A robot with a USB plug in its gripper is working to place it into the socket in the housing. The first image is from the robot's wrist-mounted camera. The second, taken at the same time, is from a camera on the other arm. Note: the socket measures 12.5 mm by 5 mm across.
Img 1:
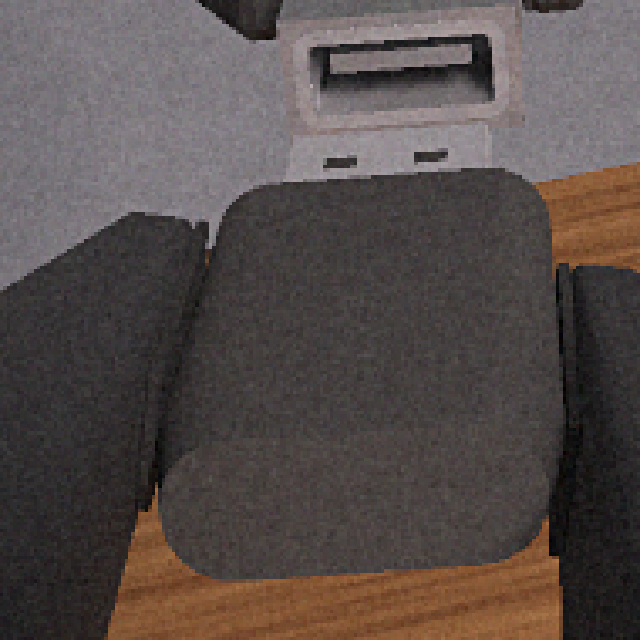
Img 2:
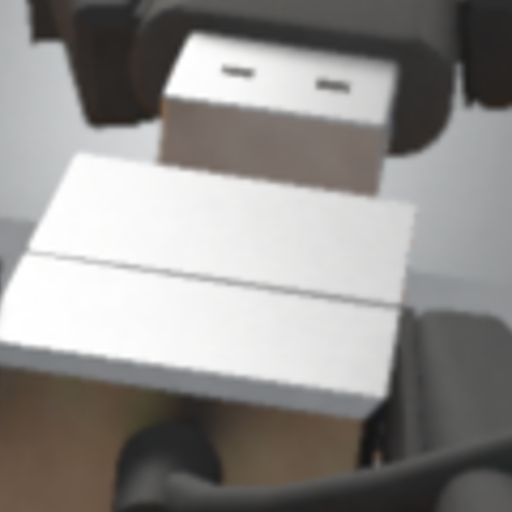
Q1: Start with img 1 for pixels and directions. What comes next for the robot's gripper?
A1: It's lined up and straight, so slide it straight in.
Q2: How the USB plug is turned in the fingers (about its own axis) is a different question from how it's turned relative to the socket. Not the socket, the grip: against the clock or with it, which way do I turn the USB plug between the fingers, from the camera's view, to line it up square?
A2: with
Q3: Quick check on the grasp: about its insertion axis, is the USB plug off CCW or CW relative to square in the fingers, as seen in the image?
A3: CCW
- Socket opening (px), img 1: (401, 74)
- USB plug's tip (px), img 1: (393, 163)
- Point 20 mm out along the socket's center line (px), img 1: (389, 173)
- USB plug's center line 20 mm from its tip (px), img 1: (378, 289)
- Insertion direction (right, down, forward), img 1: [0.01, -0.32, 0.95]
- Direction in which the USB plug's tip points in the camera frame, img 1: [0.01, -0.32, 0.95]
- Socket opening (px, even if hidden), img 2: (235, 264)
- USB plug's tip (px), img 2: (270, 150)
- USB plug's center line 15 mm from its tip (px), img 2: (295, 69)
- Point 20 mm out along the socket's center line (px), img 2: (277, 135)
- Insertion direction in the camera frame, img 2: [-0.09, 0.31, -0.95]
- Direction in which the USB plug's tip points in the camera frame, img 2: [-0.09, 0.30, -0.95]
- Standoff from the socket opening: 17.8 mm
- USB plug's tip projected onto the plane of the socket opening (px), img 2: (232, 266)
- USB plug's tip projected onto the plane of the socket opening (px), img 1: (403, 76)
